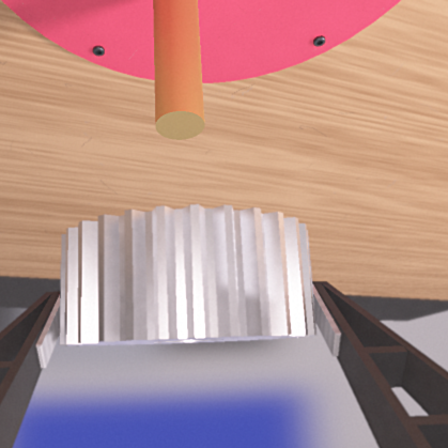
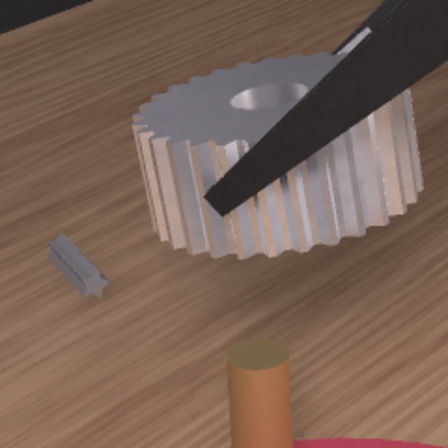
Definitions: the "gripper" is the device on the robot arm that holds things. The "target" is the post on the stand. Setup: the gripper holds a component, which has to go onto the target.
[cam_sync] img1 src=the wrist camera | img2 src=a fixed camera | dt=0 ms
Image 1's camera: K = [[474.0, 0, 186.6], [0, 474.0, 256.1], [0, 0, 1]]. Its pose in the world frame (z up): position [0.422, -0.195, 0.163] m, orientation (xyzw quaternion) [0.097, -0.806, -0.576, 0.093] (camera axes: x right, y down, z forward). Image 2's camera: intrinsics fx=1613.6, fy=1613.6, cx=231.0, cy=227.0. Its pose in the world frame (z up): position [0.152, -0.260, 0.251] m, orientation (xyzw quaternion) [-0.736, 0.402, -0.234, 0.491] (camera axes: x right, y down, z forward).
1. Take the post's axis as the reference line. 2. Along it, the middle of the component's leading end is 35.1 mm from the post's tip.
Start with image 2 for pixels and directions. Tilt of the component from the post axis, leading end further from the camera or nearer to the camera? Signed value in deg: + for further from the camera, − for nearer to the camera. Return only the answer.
-3
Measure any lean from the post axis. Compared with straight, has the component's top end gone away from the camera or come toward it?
Away
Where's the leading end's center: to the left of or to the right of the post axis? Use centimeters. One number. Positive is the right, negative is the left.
0.74
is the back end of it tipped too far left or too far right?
left
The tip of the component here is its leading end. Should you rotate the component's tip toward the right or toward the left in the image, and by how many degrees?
Toward the left, 7°
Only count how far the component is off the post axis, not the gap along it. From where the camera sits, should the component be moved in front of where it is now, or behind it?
behind
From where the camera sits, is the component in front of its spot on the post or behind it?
in front
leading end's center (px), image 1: (184, 240)
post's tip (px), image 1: (180, 126)
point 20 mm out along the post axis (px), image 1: (182, 194)
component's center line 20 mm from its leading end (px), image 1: (187, 331)
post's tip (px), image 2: (257, 354)
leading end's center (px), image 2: (287, 202)
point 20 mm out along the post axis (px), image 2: (253, 267)
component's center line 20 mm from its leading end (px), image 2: (270, 106)
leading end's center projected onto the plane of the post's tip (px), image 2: (293, 359)
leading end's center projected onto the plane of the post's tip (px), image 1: (179, 107)
